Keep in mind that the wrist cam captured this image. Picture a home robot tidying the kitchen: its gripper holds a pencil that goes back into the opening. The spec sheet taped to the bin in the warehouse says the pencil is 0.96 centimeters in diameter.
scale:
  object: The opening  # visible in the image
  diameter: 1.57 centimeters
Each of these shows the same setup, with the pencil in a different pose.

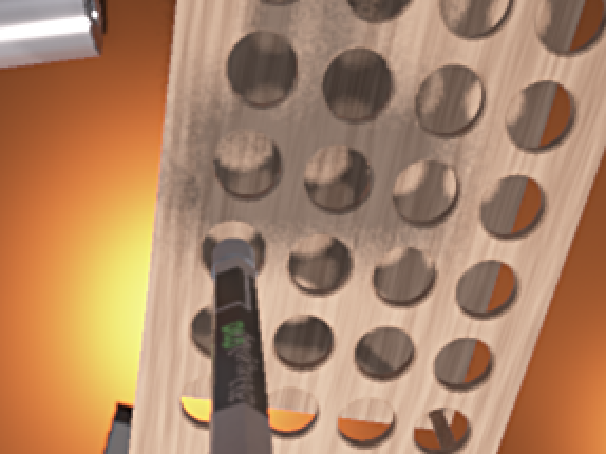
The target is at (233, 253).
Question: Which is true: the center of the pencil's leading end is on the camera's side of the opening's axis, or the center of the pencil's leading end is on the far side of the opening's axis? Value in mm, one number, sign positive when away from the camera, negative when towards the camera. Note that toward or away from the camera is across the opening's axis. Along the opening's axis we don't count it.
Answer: -3.6
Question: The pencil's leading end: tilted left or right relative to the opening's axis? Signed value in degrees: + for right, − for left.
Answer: -1
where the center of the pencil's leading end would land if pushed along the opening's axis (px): (233, 239)

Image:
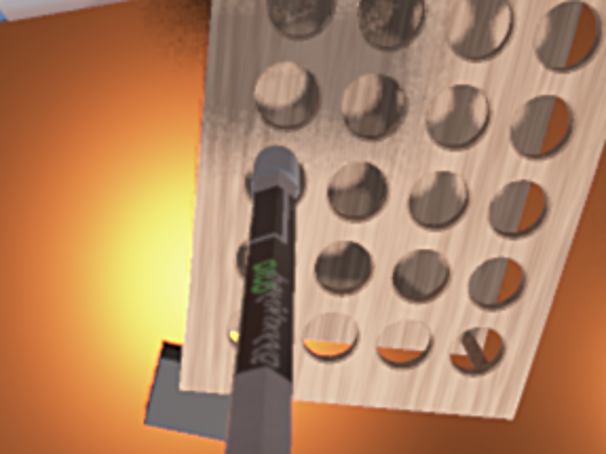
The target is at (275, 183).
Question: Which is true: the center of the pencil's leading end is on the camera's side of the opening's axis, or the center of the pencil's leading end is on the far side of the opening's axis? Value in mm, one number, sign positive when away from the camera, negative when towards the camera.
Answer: -13.8
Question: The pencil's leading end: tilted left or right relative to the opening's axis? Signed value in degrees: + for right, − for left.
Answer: +5
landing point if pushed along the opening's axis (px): (271, 128)

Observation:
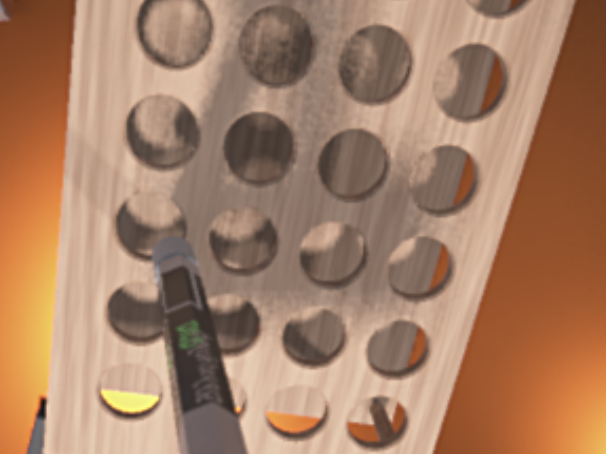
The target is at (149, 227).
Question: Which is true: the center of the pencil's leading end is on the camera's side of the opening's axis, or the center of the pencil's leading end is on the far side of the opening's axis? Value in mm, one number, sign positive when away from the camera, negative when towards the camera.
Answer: +4.1
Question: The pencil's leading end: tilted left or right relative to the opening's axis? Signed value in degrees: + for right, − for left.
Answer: -6
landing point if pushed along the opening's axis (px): (173, 249)

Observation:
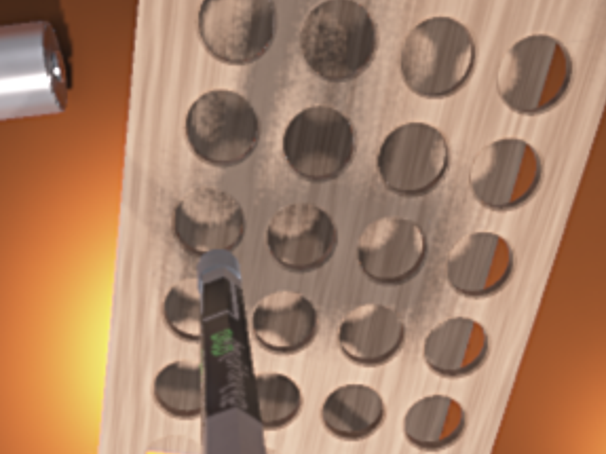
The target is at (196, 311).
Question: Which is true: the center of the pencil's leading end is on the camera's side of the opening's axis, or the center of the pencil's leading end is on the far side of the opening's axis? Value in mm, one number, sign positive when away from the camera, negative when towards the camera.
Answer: -12.1
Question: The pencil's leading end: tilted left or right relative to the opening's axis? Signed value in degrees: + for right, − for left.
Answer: -3
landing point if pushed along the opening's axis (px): (218, 264)

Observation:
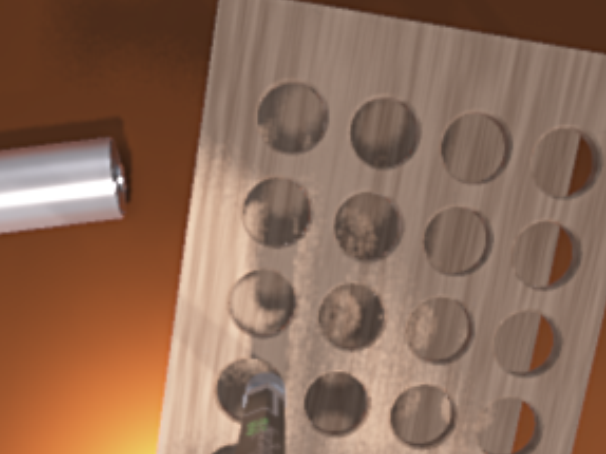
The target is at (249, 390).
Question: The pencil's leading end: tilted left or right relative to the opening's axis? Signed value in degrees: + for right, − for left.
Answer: +3
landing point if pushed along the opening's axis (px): (266, 390)

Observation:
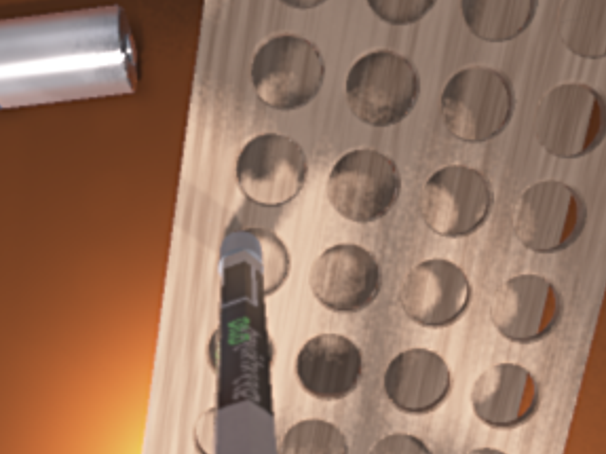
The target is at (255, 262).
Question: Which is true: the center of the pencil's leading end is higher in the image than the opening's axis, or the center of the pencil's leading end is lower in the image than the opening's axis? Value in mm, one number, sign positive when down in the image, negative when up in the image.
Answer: -3.1
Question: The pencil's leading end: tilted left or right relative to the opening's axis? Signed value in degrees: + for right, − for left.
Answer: -3
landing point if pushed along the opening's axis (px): (241, 249)
